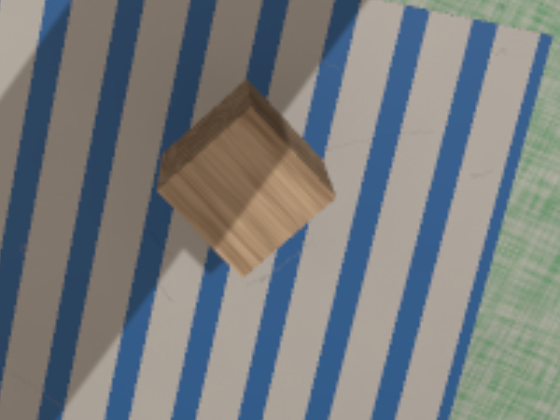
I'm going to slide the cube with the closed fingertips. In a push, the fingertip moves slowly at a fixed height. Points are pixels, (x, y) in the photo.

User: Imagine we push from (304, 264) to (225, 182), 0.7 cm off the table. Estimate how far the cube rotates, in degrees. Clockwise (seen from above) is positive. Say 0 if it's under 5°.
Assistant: 39
